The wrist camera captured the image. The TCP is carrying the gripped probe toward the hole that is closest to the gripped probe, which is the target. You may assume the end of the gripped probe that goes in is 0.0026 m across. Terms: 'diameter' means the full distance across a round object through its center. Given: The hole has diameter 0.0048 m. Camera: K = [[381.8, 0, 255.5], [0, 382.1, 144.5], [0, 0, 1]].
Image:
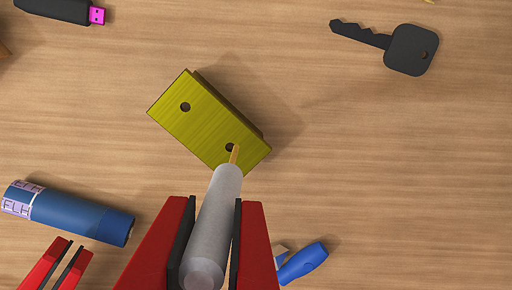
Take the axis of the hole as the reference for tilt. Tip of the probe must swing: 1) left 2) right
1
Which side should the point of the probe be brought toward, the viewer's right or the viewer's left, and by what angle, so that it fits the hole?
The viewer's left, 3°
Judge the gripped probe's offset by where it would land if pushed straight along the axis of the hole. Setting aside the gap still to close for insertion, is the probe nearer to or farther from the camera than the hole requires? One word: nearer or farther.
nearer
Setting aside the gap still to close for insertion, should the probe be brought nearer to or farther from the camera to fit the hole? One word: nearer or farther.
farther
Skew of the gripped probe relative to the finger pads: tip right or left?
Right
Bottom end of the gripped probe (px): (237, 144)
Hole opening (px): (230, 147)
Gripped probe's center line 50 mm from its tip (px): (223, 195)
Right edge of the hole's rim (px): (235, 148)
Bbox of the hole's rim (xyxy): [225, 142, 235, 152]
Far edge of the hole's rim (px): (229, 152)
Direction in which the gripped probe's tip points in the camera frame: [0.04, -0.33, 0.94]
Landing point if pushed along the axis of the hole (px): (238, 136)
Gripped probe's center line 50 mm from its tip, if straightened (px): (231, 196)
